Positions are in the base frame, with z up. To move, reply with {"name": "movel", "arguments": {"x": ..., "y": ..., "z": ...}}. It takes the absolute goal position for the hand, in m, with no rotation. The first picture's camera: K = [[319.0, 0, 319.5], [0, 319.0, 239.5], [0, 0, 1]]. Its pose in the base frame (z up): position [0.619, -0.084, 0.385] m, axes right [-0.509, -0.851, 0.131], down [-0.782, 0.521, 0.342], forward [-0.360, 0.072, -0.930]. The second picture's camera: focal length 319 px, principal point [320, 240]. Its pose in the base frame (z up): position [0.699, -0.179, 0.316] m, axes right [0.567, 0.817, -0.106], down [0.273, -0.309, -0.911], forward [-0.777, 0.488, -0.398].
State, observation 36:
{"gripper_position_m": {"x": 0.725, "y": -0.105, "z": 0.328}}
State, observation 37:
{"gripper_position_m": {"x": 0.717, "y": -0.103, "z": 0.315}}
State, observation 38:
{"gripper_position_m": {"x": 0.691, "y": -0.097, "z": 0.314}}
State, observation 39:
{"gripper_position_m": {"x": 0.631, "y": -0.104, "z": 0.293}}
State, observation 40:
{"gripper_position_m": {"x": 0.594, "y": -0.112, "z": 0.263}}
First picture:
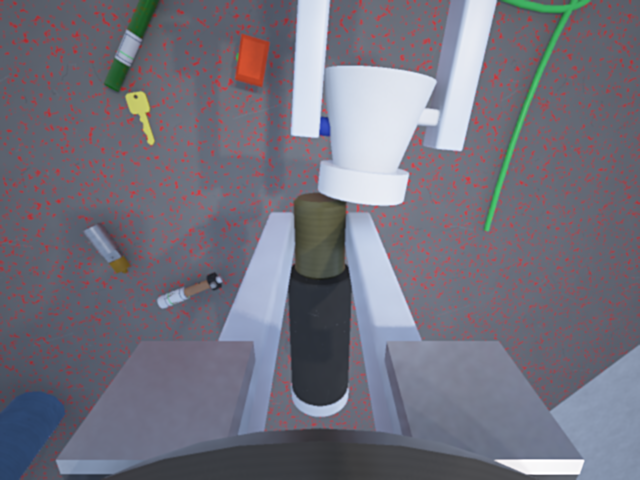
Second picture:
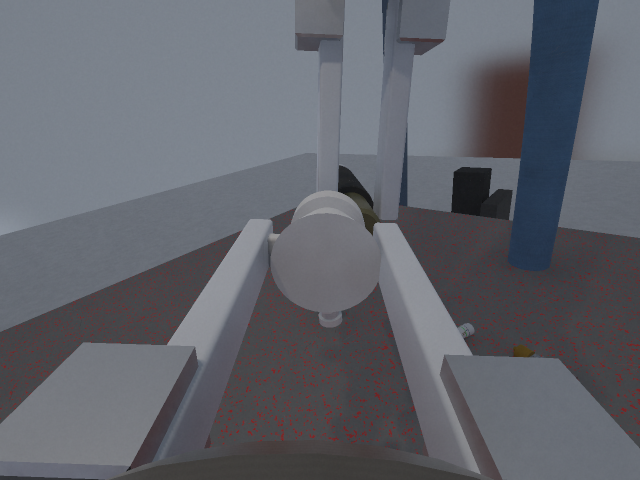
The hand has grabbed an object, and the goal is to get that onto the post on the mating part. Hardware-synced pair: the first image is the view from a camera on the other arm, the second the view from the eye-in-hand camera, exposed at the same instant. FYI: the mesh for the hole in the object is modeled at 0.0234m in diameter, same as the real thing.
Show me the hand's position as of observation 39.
{"x": 0.631, "y": -0.104, "z": 0.293}
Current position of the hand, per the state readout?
{"x": 0.594, "y": -0.112, "z": 0.263}
